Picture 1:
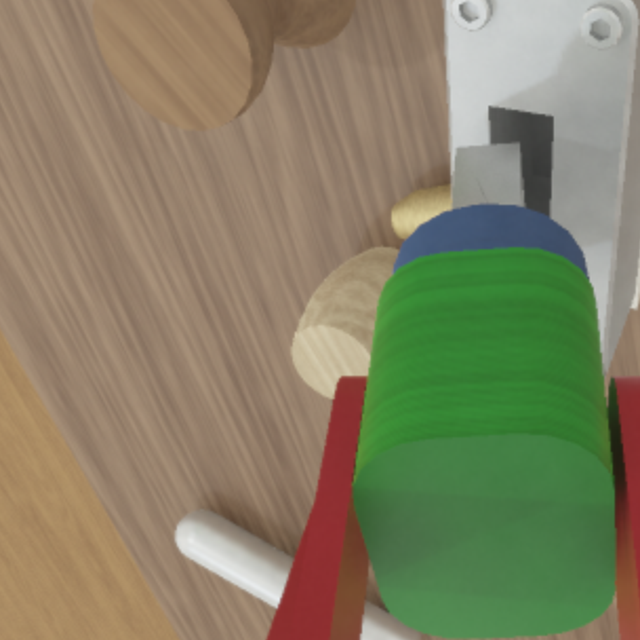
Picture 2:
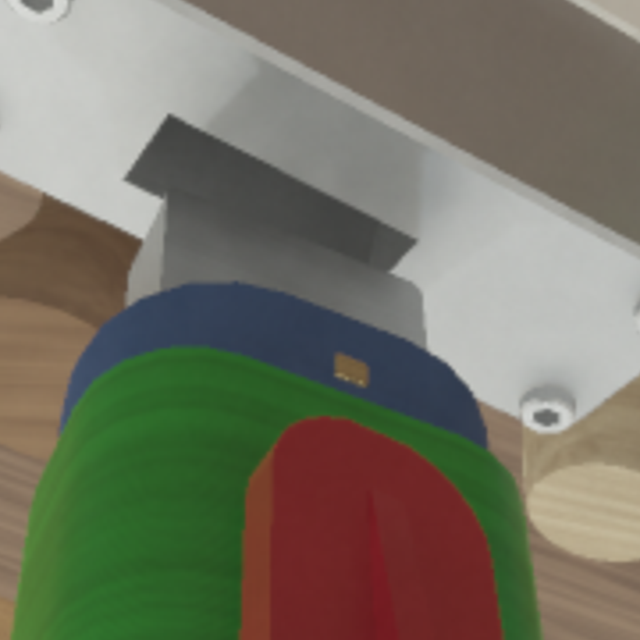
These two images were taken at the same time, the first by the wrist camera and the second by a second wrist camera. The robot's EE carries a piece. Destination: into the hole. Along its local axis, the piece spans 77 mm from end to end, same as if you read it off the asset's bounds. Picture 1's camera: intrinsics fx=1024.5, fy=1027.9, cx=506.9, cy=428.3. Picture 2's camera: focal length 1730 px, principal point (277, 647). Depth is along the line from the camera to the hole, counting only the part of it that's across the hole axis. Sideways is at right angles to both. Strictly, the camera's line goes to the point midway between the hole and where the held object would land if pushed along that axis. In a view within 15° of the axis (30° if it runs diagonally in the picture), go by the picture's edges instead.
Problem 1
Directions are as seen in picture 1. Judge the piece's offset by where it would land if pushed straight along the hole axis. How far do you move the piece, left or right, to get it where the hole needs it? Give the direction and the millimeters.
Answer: 2 mm right
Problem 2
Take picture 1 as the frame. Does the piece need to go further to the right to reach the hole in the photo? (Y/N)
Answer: Y
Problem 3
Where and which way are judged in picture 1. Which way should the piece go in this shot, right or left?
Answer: It should go right.
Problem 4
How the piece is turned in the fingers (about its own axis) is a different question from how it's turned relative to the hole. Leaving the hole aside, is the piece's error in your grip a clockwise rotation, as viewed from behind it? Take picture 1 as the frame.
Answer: No
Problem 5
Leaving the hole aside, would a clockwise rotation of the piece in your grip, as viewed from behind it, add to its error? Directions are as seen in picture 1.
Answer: No
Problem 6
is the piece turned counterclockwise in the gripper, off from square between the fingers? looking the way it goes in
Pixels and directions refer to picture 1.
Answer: yes
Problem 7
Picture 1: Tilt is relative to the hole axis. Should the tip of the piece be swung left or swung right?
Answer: It should be swung right.
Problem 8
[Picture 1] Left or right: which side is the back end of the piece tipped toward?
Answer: Right
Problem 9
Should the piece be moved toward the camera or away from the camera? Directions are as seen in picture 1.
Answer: toward the camera
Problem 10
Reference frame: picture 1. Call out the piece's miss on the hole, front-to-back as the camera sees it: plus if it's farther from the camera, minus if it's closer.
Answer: +4 mm
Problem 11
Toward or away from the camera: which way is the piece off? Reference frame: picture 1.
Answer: Away from the camera
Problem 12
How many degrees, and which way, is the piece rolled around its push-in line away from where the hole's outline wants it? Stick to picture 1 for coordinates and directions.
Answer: 5° counterclockwise.
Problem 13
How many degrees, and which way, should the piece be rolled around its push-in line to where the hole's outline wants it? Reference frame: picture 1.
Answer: 5° clockwise.
